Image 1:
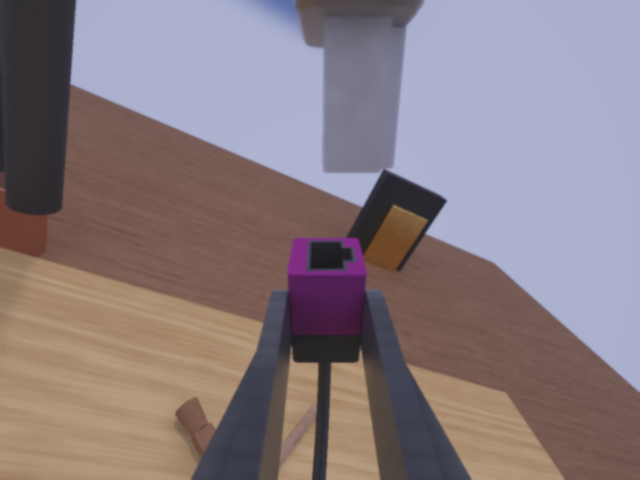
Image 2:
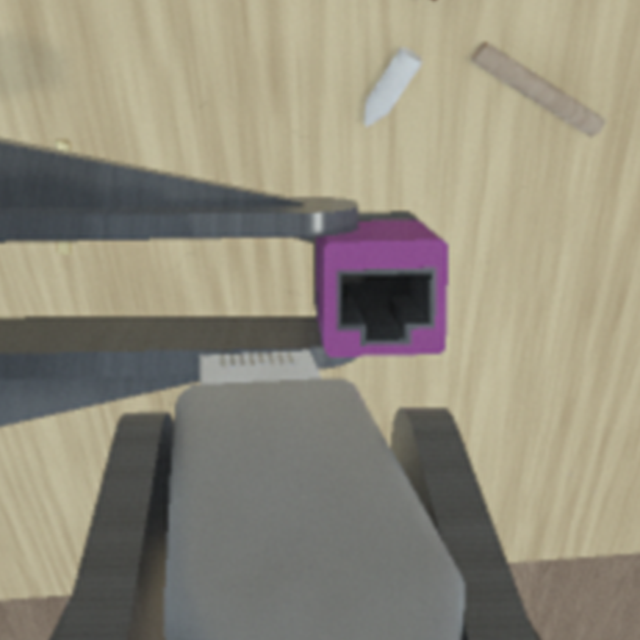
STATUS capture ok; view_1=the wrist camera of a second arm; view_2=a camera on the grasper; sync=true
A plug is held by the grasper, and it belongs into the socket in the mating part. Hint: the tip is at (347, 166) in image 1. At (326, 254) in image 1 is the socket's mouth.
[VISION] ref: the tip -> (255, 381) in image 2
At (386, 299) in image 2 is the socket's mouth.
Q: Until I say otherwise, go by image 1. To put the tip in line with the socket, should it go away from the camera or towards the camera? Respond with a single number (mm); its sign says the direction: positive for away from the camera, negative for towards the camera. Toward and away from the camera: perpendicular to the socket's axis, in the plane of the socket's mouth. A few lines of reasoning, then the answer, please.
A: Image 1: tip at (347, 166), socket at (326, 254)
Image 2: tip at (255, 381), socket at (386, 299)
Let g be the gap along the axis, d the offset away from image 1's camera, and s the offset to the right in image 1
s ≈ 3.2 mm
In image 1 it looks 11.8 mm out along the axis: 0.87 g + 0.49 d - 0.01 s = 11.8
In image 2 it looks -16.5 mm across the axis (right is positive): 0.84 d - 0.54 s = -16.5
Solving: g = 23.5 mm, d = -17.6 mm
So: 17.6
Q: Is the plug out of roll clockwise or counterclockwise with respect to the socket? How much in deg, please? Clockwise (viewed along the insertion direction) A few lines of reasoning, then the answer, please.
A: Across its tip, its midline runs from (314, 166) to (380, 166)
Matched to the socket, that would run from (314, 166) to (380, 166)
So it's rolled about 0°
So: 0 degrees
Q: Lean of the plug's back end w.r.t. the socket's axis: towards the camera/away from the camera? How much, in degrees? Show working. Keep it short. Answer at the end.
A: If it were straight, the plug would be seen about 78° from end-on
It's seen about 82° from end-on
Its back end leans 82 - 78 = 4° away from the camera, so its tip points towards the camera
So: Away, 4 degrees
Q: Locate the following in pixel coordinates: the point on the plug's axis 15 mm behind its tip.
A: (352, 31)
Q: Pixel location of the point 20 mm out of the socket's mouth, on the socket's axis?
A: (327, 164)
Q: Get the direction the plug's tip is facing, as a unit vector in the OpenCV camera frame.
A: [0.00, 0.93, 0.37]
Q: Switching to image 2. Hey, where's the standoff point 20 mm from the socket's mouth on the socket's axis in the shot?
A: (413, 346)
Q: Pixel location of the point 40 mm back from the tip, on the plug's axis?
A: (309, 627)
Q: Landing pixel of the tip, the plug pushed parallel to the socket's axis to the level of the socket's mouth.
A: (256, 318)
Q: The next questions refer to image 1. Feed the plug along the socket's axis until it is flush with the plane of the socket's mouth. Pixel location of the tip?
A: (341, 305)
